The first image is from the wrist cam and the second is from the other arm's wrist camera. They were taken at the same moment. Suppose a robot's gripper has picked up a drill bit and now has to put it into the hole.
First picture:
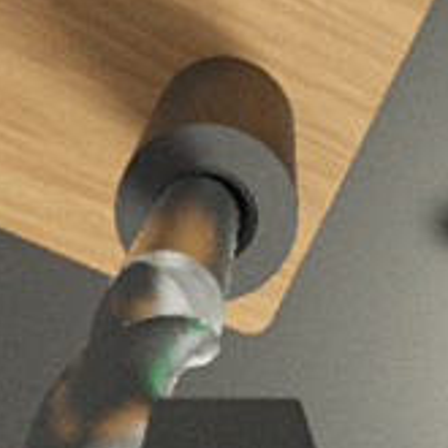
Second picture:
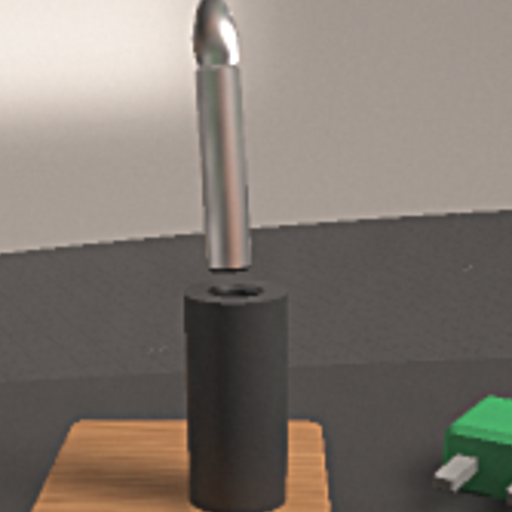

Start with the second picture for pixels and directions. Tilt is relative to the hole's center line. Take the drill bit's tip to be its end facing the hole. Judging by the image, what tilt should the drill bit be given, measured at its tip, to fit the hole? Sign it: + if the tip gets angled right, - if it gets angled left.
-2°
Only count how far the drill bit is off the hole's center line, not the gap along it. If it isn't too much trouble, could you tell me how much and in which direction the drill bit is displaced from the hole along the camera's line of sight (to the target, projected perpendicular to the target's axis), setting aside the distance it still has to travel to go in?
1.1 mm away from the camera
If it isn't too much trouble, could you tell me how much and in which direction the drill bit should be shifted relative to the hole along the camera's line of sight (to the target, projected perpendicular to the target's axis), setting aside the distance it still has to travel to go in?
1.1 mm toward the camera
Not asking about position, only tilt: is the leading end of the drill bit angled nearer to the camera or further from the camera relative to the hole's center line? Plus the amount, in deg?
nearer, 7°
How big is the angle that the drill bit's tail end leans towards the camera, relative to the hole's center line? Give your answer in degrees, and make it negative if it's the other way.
-7
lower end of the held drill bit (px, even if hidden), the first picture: [197, 217]
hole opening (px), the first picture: [206, 216]
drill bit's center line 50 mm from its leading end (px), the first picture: [167, 301]
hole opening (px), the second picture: [235, 290]
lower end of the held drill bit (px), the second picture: [229, 270]
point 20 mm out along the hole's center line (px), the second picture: [234, 217]
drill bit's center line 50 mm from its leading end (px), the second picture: [218, 83]
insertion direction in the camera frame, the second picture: [0.04, 0.92, 0.38]
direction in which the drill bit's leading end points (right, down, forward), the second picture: [0.07, 0.96, 0.27]
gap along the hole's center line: 5.3 mm
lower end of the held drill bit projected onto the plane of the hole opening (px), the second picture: [229, 290]
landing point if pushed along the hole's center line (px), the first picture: [199, 206]
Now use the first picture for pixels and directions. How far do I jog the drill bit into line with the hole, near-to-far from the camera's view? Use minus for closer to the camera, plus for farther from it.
+1.3 mm
